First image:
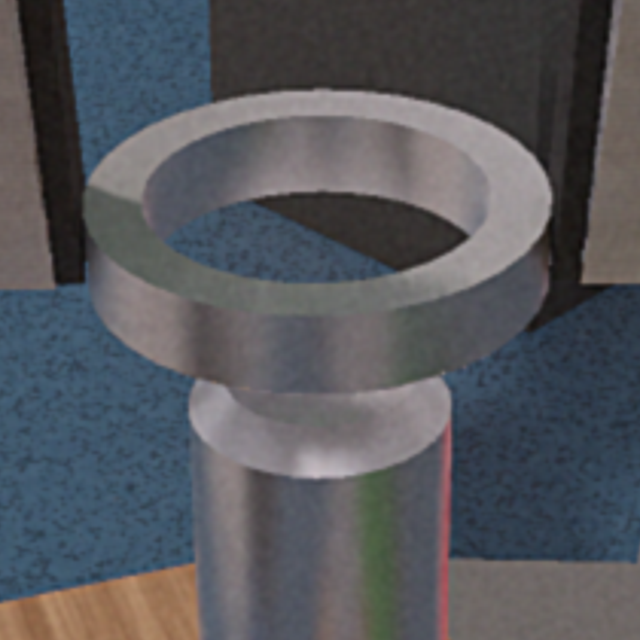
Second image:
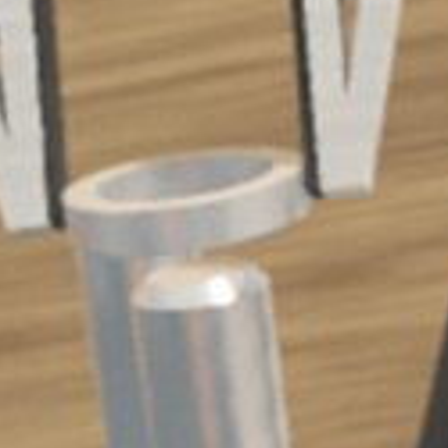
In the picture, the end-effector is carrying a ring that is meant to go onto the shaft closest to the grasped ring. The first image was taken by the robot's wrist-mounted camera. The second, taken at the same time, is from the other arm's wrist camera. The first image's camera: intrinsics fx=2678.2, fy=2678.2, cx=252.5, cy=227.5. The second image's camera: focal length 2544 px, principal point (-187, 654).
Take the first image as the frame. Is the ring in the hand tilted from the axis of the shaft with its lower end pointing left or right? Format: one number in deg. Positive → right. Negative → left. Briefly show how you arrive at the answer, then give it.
Lower end at (317, 273)
10 mm back along its center line: (315, 113)
If it were straight, that would be at (316, 113)
The difference has a component of 0.9 px left
At about 18.6 px/mm, that's 0.9 / 18.6 = 0.0 mm
Its tail end leans asin(0.0 / 10) = 0° that way
Answer: 0
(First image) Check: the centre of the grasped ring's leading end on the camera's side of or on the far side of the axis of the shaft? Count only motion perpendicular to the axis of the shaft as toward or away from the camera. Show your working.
The first image: lower end at (317, 273), shaft at (319, 372)
The second image: lower end at (188, 224), shaft at (196, 271)
Let g be the gap along the axis, d the offset away from the first image's camera, and s the offset to the right in the first image
s ≈ 0.0 mm
In the first image it looks 5.5 mm out along the axis: 0.84 g + 0.54 d = 5.5
In the second image it looks 5.1 mm out along the axis: 0.97 g - 0.25 d + 0.04 s = 5.1
Solving: g = 5.6 mm, d = 1.4 mm
Answer: Far side
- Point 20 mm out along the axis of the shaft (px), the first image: (315, 50)
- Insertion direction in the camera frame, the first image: [0.02, 0.87, 0.49]
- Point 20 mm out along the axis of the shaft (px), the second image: (171, 87)
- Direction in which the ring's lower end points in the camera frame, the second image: [0.18, 0.91, 0.37]
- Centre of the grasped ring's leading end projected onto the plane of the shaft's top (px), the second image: (195, 274)
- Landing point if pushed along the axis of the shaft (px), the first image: (318, 358)
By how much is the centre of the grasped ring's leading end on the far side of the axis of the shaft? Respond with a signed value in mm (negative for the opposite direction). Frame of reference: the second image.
-1.4
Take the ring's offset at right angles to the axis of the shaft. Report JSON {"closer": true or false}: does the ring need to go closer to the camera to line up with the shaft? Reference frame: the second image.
{"closer": false}
